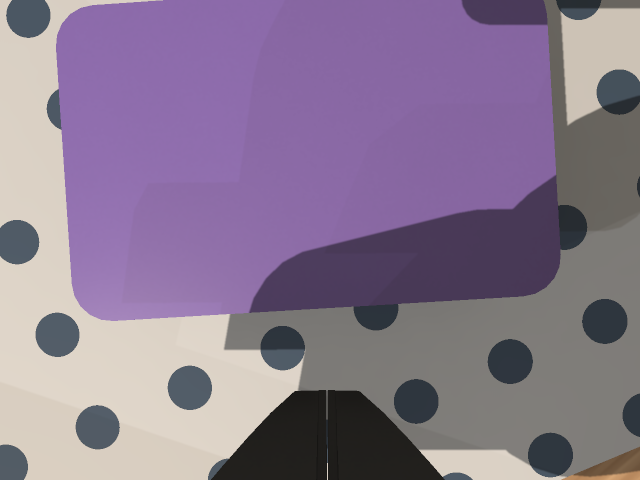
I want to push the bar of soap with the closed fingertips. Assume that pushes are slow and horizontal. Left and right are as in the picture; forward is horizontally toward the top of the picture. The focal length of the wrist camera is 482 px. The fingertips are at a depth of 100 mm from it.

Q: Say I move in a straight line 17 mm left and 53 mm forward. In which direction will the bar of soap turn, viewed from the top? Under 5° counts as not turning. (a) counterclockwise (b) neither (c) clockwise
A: c

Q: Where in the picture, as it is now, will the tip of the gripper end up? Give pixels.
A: [243, 139]

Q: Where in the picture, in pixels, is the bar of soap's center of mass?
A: [309, 161]

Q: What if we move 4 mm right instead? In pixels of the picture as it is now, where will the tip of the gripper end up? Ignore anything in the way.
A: [345, 397]

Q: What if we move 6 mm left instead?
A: [299, 397]

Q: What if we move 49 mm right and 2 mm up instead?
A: [572, 402]

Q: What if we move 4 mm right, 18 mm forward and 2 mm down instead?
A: [345, 308]
